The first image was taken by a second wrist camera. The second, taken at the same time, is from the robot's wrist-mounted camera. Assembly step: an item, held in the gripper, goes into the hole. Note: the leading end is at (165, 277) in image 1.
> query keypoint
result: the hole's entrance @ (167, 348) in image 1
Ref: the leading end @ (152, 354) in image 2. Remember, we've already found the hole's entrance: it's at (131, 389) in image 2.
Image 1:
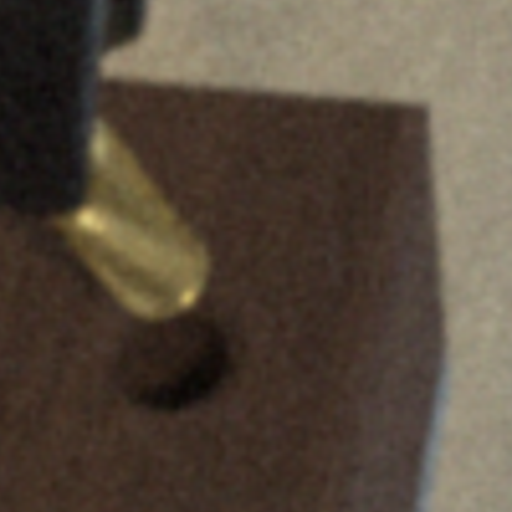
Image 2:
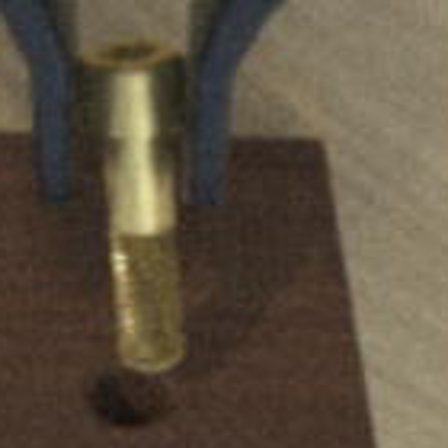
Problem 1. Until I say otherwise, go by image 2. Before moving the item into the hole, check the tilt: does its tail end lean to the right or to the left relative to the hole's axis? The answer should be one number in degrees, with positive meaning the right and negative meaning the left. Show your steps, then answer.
Leading end at (152, 354)
20 mm back along its center line: (136, 152)
If it were straight, that would be at (159, 187)
The difference has a component of 24.0 px to the left
At about 11.79 px/mm, that's 24.0 / 11.79 = 2.0 mm
Its tail end leans asin(2.0 / 20) = 6° that way, so its leading end points to the right
=> -6
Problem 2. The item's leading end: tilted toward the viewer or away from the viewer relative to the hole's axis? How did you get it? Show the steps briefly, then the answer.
Leading end at (152, 354)
20 mm back along its center line: (136, 152)
If it were straight, that would be at (159, 187)
The difference has a component of 42.9 px away from the viewer
At about 7.37 px/mm, that's 42.9 / 7.37 = 5.8 mm
Its tail end leans asin(5.8 / 20) = 17° that way, so its leading end points toward the viewer
=> Toward
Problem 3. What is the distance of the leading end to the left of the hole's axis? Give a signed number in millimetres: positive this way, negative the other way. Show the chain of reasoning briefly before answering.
Leading end at (152, 354), hole at (131, 389)
Gap along the axis ≈ 4.9 mm
Pushed straight in, it lands at (151, 390)
Its miss has a component of 19.3 px to the right
Scale that way ≈ 10.58 px/mm
Offset = 19.3 / 10.58 = 1.8 mm
=> -1.8
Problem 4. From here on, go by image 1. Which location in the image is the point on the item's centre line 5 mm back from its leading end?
(128, 233)
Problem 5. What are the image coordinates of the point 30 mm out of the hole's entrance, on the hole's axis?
(84, 12)
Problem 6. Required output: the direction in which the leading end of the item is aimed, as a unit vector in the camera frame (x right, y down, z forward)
[0.47, 0.59, 0.65]
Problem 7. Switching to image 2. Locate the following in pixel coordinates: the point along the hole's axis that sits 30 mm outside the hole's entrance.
(139, 136)
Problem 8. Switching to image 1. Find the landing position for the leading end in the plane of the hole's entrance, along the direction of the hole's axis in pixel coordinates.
(176, 325)
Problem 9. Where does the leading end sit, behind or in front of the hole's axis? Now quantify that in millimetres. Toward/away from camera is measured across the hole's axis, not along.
1.6 mm behind
